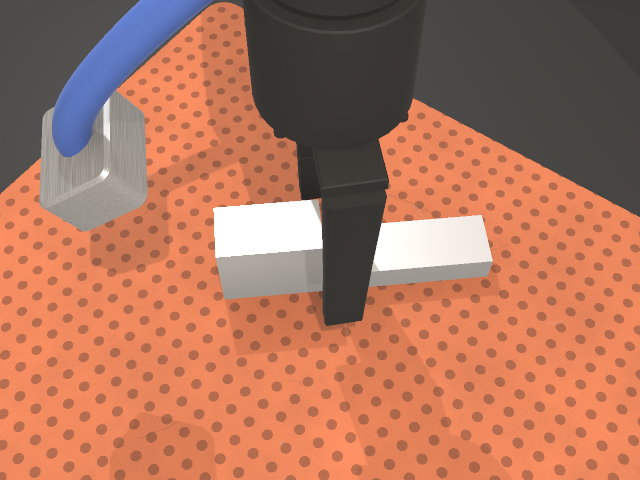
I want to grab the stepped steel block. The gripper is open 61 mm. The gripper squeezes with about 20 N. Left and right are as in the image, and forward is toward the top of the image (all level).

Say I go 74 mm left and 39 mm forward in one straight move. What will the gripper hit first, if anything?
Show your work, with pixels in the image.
Path of the gripper's tip: (329, 251) to (180, 184)
Height above the table: 23 mm to 23 mm
After 39 mm, a finger hits the stepped steel block at (282, 251).
Answer: The stepped steel block
